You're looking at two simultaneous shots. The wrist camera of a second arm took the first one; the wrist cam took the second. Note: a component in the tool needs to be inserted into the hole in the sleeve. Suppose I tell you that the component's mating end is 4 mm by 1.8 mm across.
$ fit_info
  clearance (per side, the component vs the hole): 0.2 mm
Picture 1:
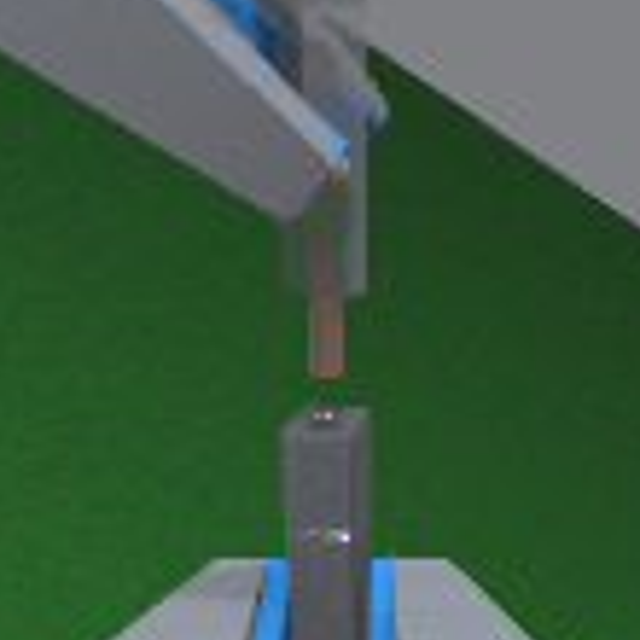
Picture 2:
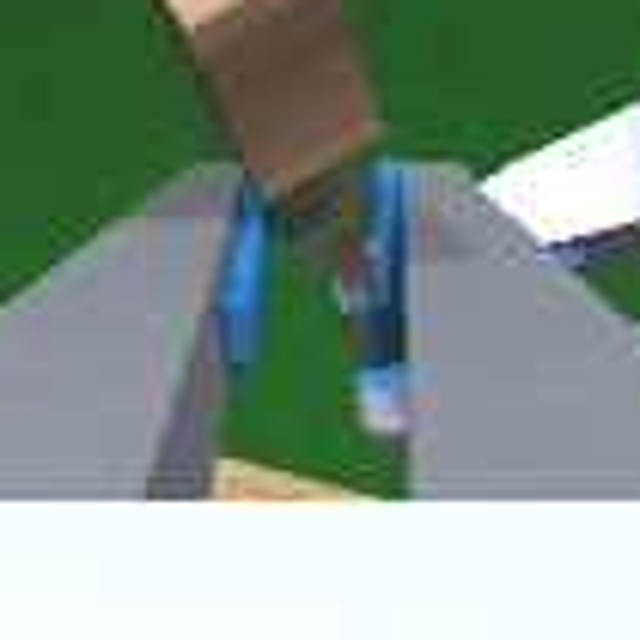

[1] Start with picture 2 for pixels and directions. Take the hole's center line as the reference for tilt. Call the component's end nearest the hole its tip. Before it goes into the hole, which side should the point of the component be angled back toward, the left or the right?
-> It should be angled back toward the left.

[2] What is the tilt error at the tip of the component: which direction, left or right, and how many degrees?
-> Right, 5.9°

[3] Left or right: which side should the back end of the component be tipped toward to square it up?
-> Right

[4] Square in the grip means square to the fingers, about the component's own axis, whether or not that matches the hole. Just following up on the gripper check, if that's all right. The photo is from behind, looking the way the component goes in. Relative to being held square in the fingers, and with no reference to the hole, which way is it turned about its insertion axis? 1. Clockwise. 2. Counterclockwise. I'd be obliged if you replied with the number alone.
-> 2

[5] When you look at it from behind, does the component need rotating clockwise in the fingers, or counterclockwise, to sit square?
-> clockwise

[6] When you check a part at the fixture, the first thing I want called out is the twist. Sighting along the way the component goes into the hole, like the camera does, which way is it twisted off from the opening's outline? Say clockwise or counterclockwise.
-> counterclockwise

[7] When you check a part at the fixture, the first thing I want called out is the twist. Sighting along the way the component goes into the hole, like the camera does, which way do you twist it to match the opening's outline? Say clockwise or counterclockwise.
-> clockwise

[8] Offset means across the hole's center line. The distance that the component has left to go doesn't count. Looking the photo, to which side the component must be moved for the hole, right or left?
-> Right

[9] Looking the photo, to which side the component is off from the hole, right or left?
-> Left
